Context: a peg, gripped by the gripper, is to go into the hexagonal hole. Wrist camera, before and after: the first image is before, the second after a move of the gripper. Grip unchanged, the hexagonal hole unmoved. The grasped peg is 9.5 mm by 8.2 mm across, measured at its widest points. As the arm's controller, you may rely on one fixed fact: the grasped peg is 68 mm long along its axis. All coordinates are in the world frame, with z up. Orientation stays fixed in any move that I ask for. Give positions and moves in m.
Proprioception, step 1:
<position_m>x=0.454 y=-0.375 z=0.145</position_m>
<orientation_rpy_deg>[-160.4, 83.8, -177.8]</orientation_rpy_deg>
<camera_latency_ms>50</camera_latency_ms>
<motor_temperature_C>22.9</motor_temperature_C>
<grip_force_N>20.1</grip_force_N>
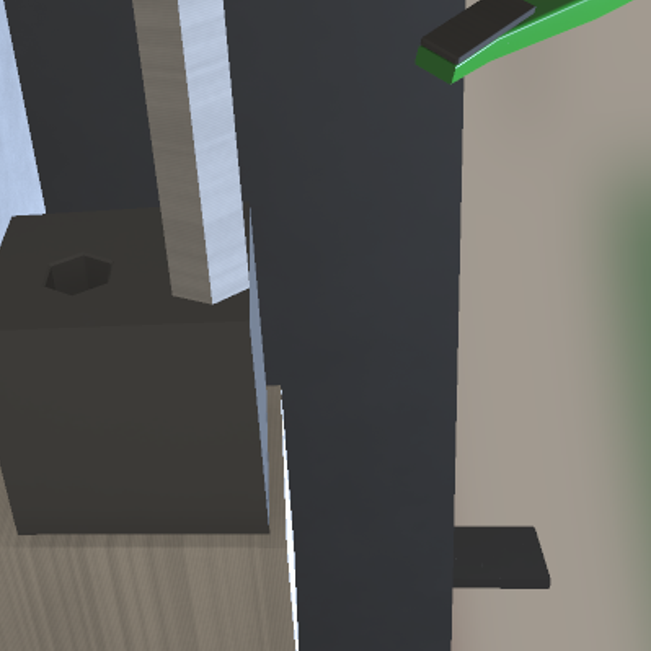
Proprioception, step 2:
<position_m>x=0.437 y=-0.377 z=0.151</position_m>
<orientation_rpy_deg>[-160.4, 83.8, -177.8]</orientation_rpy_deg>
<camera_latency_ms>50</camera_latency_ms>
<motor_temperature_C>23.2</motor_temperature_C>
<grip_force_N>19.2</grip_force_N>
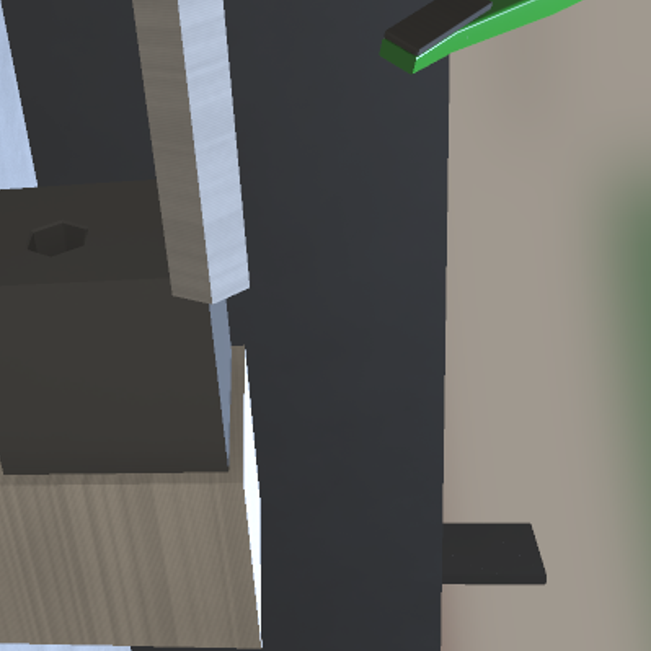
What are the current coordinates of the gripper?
x=0.437 y=-0.377 z=0.151

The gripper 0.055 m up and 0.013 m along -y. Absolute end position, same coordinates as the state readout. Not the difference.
x=0.437 y=-0.390 z=0.206

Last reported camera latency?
50 ms

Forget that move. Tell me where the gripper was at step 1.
x=0.454 y=-0.375 z=0.145
